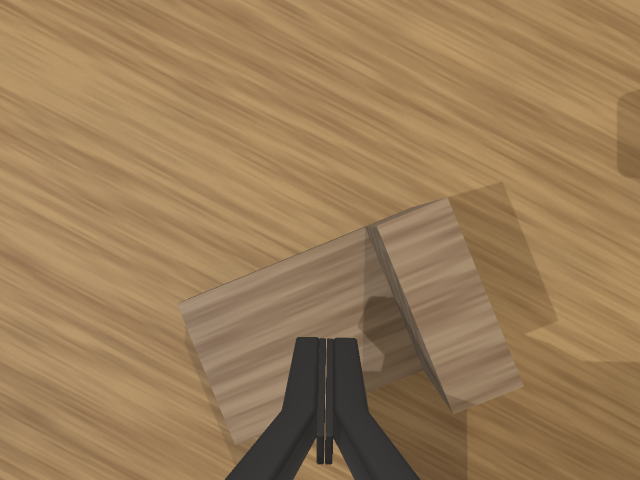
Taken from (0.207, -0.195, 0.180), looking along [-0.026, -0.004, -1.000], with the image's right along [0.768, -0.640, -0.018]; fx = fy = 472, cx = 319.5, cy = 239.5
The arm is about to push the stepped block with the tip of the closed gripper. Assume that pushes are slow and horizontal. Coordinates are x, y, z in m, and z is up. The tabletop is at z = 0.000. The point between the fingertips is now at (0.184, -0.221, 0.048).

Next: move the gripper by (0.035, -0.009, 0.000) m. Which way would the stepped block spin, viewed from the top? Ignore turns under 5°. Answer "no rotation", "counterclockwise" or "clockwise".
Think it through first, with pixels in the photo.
The push goes from (326, 352) to (441, 297).
In the photo, it goes mostly right.
The center of mass is at (366, 312). Projected to the push's height, it's at (374, 331).
The push's line passes through the center of mass.
Pushing right, through the center of mass, slides it with almost no turn.
Answer: no rotation

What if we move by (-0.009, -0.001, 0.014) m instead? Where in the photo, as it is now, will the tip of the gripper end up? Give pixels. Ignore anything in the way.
(299, 391)

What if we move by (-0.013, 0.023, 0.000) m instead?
(239, 318)
